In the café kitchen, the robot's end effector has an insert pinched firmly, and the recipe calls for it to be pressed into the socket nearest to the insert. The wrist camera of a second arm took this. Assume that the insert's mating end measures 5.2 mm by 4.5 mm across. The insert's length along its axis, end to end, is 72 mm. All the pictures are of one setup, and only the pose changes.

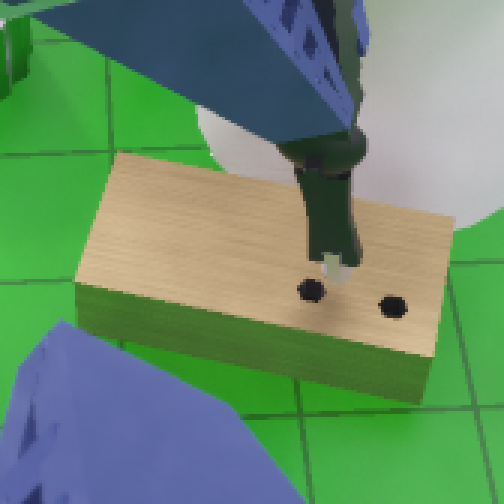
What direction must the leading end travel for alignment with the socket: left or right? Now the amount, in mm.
4.1 mm left
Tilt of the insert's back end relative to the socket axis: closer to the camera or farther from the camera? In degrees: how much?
1° farther
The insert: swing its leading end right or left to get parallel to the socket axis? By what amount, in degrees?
10° left
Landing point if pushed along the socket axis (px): (335, 288)

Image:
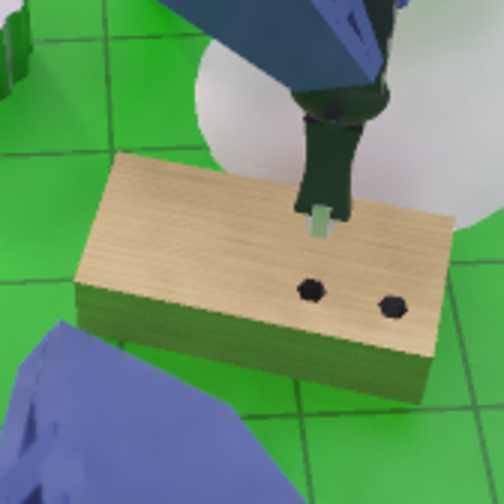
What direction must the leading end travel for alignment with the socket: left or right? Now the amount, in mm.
0.0 mm
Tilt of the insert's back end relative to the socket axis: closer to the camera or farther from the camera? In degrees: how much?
0°
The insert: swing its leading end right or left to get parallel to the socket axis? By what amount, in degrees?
0°
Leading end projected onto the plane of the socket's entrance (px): (311, 290)

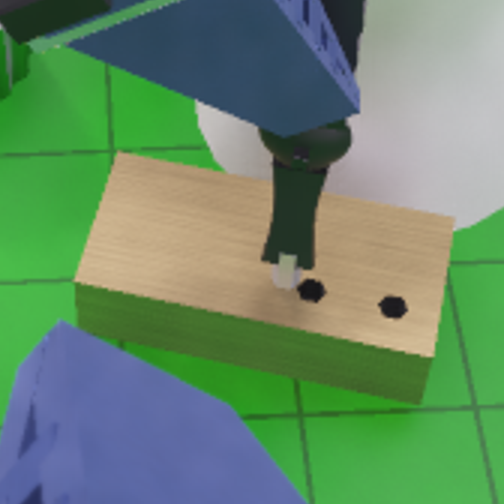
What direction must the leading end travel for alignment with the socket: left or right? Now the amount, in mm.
4.8 mm right
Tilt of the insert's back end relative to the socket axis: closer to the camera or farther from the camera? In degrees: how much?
8° farther
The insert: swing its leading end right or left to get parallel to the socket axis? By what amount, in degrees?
1° right
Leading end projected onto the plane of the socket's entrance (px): (285, 281)
